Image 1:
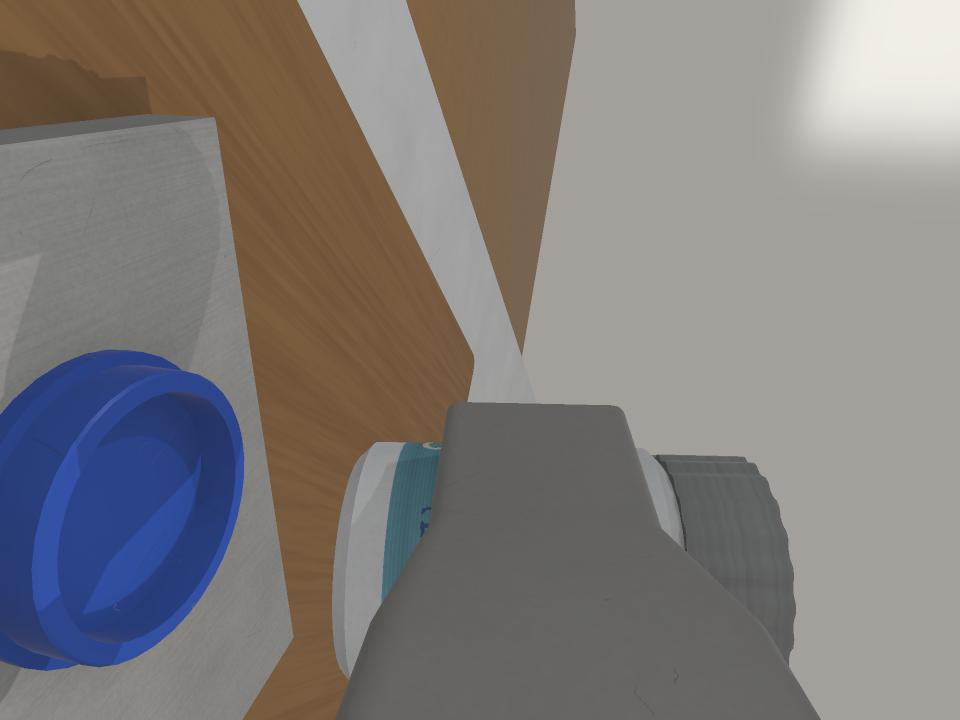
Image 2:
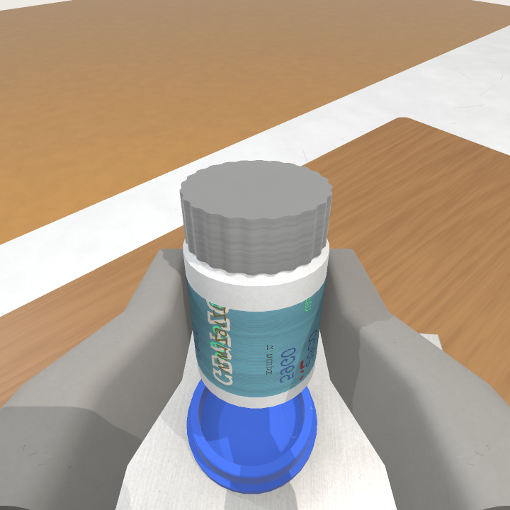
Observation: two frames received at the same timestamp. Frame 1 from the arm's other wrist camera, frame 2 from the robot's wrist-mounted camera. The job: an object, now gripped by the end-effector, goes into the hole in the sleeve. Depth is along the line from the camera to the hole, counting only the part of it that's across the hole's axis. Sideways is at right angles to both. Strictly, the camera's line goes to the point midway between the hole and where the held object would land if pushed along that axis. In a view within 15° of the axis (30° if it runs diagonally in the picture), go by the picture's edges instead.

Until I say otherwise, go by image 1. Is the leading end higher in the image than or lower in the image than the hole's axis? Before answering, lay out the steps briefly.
Leading end at (359, 559), hole at (162, 512)
Gap along the axis ≈ 31.9 mm
Pushed straight in, it lands at (165, 520)
Its miss has a component of 7.7 px toward the bottom of the picture
Scale that way ≈ 6.97 px/mm
Offset = 7.7 / 6.97 = 1.1 mm
So: Lower
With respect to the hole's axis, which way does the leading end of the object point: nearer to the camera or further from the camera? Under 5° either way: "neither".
Nearer
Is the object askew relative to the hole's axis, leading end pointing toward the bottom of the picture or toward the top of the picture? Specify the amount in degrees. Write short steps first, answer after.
Leading end at (359, 559)
50 mm back along its center line: (712, 569)
If it were straight, that would be at (727, 632)
The difference has a component of 61.1 px toward the top of the picture
At about 7.88 px/mm, that's 61.1 / 7.88 = 7.8 mm
Its rear end leans asin(7.8 / 50) = 9° that way, so its leading end points toward the bottom of the picture
So: Down, 9°
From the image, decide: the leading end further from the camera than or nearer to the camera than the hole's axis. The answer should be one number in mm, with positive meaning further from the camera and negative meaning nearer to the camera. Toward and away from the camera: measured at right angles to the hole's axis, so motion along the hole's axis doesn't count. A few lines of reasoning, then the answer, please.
Image 1: leading end at (359, 559), hole at (162, 512)
Image 2: leading end at (256, 360), hole at (251, 406)
Let g be the gap along the axis, d the offset away from image 1's camera, and s the offset downward in image 1
s ≈ 1.1 mm
In image 1 it looks 26.7 mm out along the axis: 0.81 g + 0.58 d = 26.7
In image 2 it looks 1.7 mm across the axis (right is positive): 0.79 d + 0.61 s = 1.7
Solving: g = 32.0 mm, d = 1.3 mm
So: 1.3
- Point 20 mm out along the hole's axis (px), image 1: (281, 535)
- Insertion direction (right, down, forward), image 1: [-0.97, -0.12, 0.21]
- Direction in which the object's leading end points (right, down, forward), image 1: [-1.00, -0.02, 0.03]
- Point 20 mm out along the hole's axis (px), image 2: (250, 380)
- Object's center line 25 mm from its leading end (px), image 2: (256, 293)
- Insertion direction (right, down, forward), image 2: [0.00, 0.72, 0.70]
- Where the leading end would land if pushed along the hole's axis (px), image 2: (256, 407)
